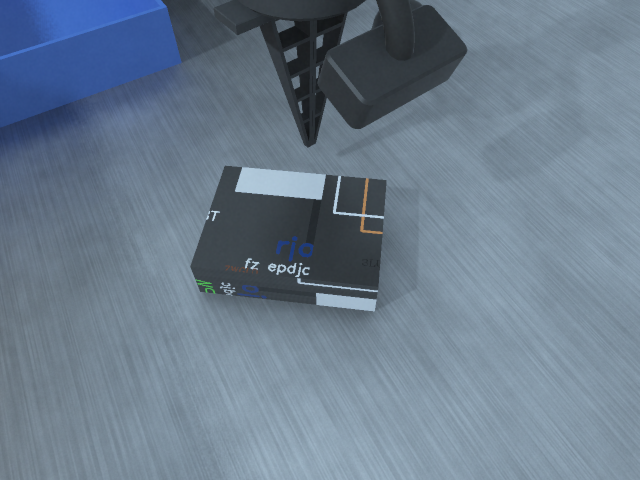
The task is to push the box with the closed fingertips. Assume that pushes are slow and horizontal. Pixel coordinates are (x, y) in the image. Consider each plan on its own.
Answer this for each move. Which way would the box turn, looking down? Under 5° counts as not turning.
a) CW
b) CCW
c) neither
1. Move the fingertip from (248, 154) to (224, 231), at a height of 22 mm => b
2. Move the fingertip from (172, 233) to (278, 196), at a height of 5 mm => a
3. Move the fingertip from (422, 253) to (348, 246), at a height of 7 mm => c
